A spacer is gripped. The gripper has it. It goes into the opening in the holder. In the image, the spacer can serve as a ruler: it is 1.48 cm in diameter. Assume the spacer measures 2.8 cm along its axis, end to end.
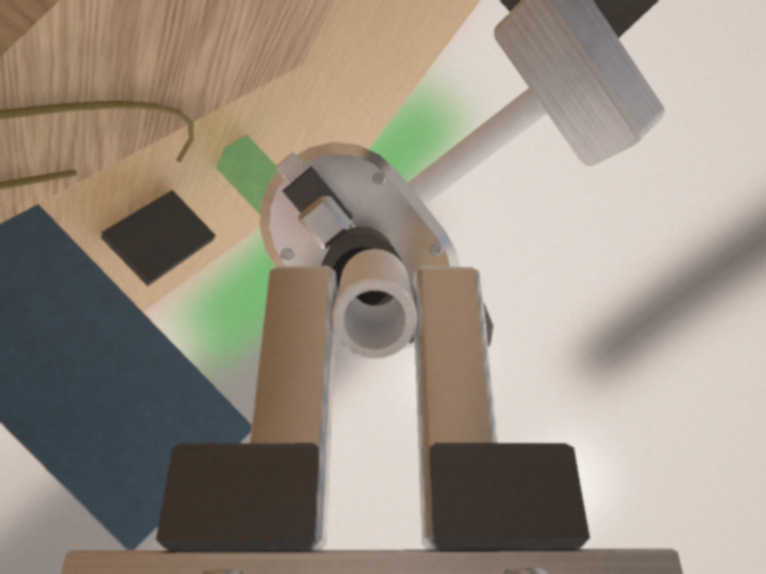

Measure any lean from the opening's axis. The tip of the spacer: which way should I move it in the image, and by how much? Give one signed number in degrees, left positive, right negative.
2°
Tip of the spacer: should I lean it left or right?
Left.
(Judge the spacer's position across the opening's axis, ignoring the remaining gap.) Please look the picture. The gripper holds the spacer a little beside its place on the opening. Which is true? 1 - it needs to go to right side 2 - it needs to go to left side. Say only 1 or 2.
2
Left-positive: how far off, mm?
-2.6 mm
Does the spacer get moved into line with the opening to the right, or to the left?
left
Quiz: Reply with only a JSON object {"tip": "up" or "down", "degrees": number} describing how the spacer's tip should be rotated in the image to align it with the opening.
{"tip": "down", "degrees": 5}
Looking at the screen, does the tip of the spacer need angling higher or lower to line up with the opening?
Lower
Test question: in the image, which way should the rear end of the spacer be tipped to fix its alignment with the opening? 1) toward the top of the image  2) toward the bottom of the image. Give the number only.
1
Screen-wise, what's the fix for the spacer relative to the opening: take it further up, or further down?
Take it further down on the screen.
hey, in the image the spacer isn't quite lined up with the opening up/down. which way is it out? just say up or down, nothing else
up
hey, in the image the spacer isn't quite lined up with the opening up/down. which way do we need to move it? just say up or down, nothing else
down
